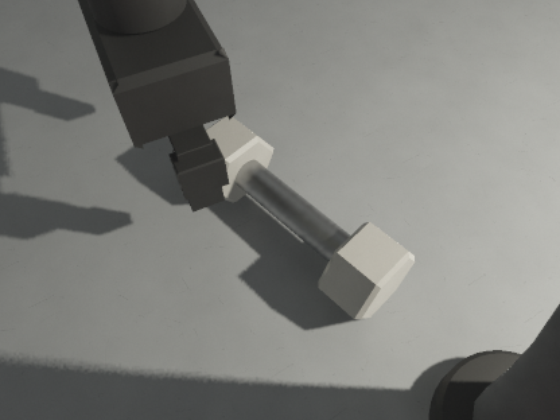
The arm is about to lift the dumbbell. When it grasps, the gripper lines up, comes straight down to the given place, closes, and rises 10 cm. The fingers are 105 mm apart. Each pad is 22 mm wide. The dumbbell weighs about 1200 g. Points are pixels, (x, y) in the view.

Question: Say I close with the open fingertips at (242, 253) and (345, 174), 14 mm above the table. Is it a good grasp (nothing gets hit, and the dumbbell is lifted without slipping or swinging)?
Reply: Yes.
